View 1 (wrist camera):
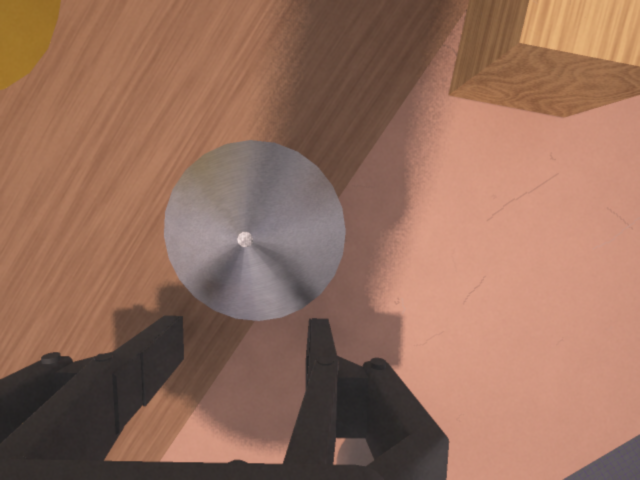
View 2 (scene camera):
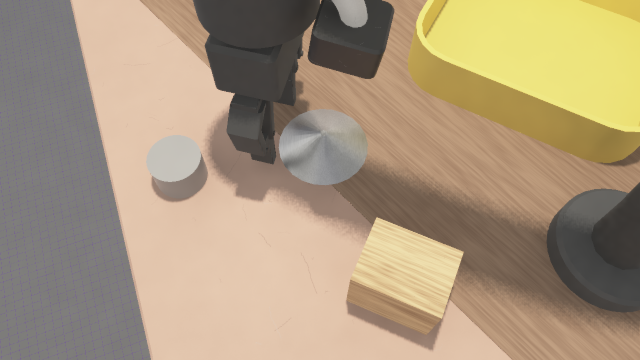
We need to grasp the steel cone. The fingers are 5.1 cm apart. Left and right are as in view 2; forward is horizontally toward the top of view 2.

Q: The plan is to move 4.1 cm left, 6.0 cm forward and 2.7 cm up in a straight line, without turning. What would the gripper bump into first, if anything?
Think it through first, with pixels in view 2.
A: Path of the gripper's tip: (274, 128) to (226, 51)
Height above the table: 0.6 cm to 3.2 cm
Nothing is in the way.
Answer: Nothing
